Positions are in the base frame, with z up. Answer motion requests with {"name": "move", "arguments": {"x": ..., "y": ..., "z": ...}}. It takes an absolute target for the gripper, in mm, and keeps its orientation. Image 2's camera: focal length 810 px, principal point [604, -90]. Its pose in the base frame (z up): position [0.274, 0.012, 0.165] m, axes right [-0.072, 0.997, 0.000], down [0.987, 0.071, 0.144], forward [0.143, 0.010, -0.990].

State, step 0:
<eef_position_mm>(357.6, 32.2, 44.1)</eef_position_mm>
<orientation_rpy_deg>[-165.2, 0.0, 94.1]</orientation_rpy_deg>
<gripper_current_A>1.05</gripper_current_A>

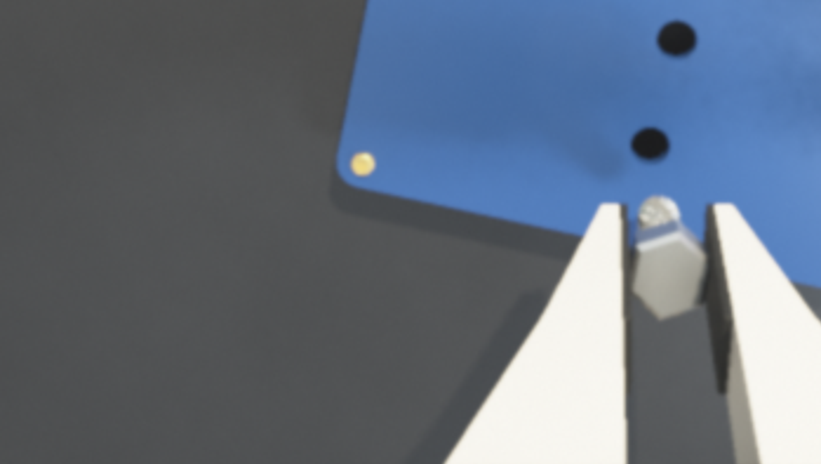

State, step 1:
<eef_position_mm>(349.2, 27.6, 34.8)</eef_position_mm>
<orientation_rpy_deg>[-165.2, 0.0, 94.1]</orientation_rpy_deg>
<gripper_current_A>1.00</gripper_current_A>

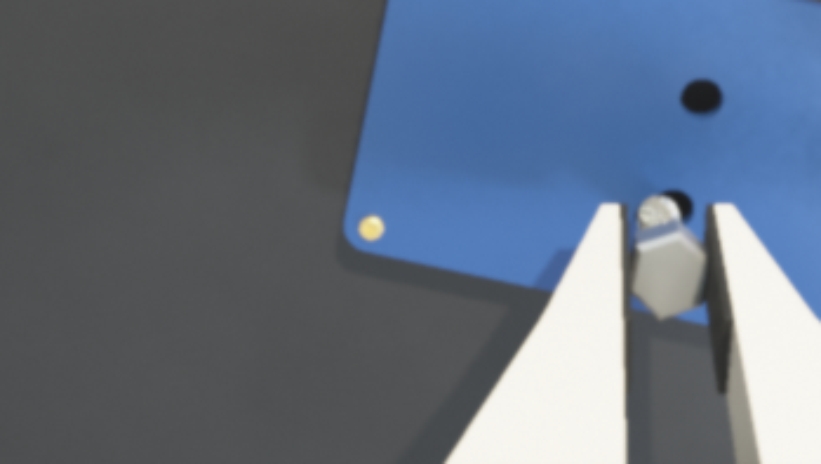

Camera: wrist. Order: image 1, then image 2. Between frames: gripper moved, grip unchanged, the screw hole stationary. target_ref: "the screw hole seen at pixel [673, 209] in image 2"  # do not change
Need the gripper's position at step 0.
(357.6, 32.2, 44.1)
